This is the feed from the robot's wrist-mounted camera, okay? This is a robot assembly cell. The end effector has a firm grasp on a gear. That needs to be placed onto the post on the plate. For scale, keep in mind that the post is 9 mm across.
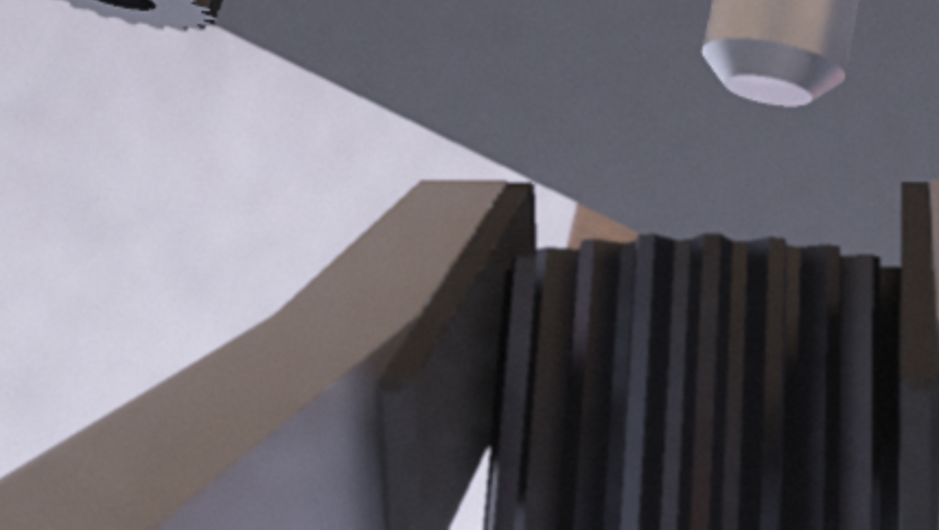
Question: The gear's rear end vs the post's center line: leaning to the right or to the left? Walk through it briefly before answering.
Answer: Leading end at (708, 278)
10 mm back along its center line: (701, 456)
If it were straight, that would be at (672, 454)
The difference has a component of 28.4 px to the right
At about 17.78 px/mm, that's 28.4 / 17.78 = 1.6 mm
Its rear end leans asin(1.6 / 10) = 9° that way, so its leading end points to the left
Answer: right

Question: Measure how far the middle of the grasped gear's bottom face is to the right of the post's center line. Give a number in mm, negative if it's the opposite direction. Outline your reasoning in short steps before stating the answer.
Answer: Leading end at (708, 278), post at (768, 91)
Gap along the axis ≈ 12.0 mm
Pushed straight on, it lands at (748, 85)
Its miss has a component of 20.4 px to the left
Scale that way ≈ 16.31 px/mm
Offset = 20.4 / 16.31 = 1.3 mm
Answer: -1.3

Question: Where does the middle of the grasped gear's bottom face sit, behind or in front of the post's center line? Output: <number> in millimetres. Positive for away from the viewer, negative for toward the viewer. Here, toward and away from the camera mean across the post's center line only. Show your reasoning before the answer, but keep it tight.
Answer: Leading end at (708, 278), post at (768, 91)
Gap along the axis ≈ 12.0 mm
Pushed straight on, it lands at (748, 85)
Its miss has a component of 1.6 px toward the viewer
Scale that way ≈ 4.65 px/mm
Offset = 1.6 / 4.65 = 0.3 mm
Answer: -0.3

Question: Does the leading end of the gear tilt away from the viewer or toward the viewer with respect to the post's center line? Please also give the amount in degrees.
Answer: away, 1°

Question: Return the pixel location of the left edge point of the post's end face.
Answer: (724, 82)

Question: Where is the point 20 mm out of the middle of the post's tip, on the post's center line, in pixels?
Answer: (701, 423)

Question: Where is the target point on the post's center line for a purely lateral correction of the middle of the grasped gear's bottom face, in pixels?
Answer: (729, 283)

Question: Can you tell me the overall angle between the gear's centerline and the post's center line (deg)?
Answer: 9°
